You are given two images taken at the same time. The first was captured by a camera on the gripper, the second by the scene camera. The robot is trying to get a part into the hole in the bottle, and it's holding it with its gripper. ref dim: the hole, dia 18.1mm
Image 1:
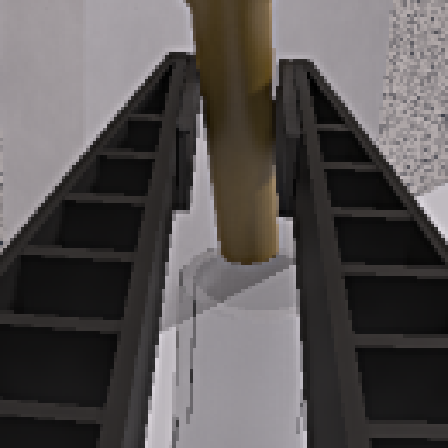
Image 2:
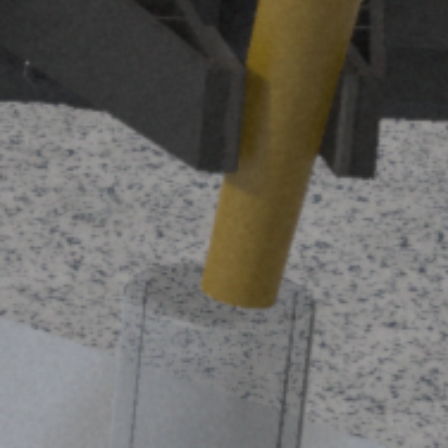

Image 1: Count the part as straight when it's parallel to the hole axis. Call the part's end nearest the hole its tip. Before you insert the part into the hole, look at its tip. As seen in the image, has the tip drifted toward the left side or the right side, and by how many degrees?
The right side, 7 degrees

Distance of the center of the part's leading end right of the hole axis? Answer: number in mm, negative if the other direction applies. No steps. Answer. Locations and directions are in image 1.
-1.4

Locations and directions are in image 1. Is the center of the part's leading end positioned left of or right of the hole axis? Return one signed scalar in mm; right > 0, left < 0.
-1.4

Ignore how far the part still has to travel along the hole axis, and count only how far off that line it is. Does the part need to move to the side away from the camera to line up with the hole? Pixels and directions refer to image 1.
No

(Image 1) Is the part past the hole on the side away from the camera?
Yes
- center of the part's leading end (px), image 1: [249, 250]
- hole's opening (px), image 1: [256, 278]
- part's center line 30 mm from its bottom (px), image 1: [234, 59]
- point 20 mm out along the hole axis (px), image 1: [266, 152]
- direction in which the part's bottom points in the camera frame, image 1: [0.09, 0.93, 0.36]
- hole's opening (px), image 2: [220, 294]
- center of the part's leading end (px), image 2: [237, 294]
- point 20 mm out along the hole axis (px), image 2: [236, 135]
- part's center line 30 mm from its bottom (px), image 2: [296, 54]
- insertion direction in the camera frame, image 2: [-0.07, 0.94, 0.32]
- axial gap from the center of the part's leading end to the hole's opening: 2.0 mm
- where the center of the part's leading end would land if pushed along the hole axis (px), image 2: [236, 310]
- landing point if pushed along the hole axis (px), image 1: [248, 262]

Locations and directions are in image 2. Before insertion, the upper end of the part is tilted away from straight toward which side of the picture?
Right

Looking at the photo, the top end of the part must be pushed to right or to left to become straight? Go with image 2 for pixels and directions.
left
